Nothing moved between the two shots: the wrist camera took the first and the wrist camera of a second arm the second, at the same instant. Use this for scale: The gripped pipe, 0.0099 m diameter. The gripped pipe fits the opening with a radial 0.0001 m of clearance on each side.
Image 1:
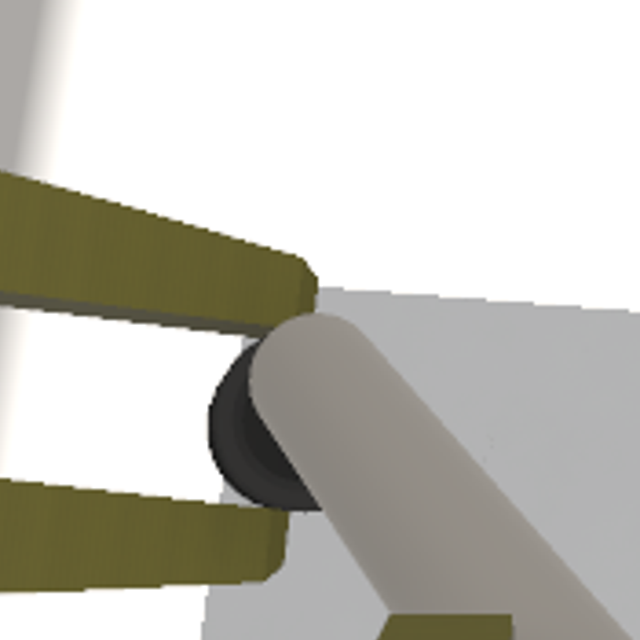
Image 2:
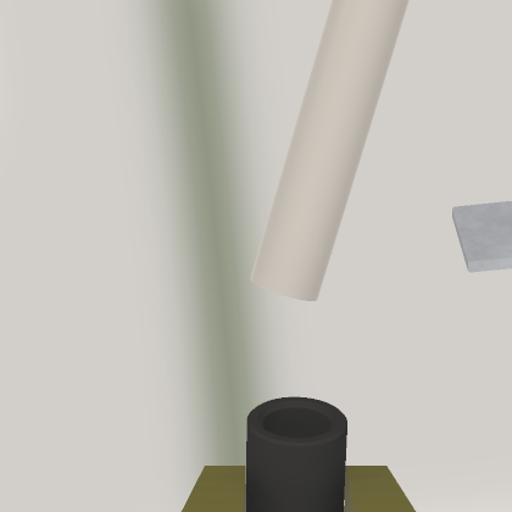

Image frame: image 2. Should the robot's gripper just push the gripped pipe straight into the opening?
No. Swing the gripped pipe's back end 15 deg left and 11 deg towards the camera, pivoting on its tip. Move the gripped pipe 2.4 mm right and 0.7 mm away from the camera. Then push it straight in.
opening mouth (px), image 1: [304, 418]
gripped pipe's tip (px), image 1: [314, 377]
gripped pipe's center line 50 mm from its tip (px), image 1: [473, 586]
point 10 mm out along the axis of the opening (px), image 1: [311, 415]
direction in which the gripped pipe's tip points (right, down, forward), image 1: [-0.28, -0.15, 0.95]
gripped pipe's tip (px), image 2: [283, 289]
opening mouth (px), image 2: [297, 418]
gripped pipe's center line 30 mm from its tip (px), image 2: [346, 79]
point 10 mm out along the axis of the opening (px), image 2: [298, 357]
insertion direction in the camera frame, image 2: [-0.01, 0.93, 0.36]
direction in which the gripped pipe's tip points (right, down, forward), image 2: [-0.28, 0.94, 0.18]
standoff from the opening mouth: 20.8 mm
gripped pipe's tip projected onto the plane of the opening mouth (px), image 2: [281, 420]
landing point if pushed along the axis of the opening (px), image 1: [300, 388]

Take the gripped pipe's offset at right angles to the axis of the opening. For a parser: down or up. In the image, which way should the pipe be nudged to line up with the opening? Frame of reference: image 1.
down

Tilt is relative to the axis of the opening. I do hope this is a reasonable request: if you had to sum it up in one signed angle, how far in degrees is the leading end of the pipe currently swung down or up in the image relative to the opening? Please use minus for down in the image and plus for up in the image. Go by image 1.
+16°

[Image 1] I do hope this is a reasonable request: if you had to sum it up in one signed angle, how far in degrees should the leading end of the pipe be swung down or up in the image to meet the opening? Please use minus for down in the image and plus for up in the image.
-16°
